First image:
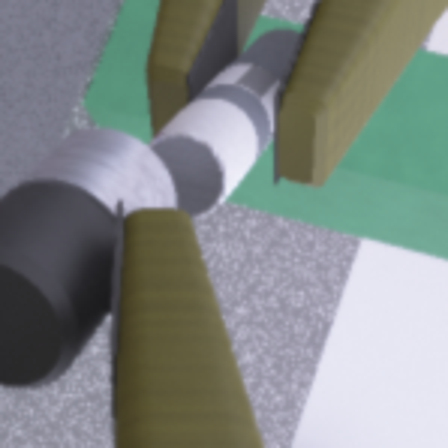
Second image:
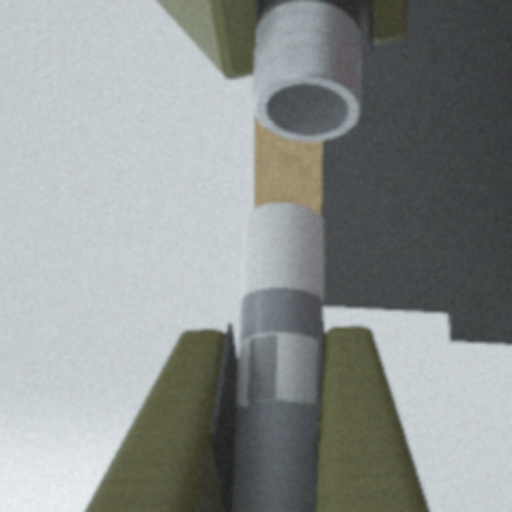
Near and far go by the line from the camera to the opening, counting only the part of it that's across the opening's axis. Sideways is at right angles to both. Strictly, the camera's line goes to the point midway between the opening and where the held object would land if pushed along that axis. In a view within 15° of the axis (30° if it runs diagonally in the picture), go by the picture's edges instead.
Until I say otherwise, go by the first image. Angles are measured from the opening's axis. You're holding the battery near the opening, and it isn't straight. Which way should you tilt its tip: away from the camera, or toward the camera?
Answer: away
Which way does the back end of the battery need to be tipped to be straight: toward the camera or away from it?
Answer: The back end needs to be tipped toward the camera.
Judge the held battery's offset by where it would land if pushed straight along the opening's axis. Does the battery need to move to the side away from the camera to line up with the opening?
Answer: No
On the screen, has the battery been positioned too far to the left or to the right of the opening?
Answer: It has been positioned too far to the right.
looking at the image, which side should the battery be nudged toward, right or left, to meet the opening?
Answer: left
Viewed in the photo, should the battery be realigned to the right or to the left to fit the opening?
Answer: Left
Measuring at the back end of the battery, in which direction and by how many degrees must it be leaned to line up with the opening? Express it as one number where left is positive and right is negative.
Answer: +2°
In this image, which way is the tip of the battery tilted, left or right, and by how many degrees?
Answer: Left, 2 degrees
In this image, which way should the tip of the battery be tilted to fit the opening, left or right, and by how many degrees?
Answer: Right, 2 degrees
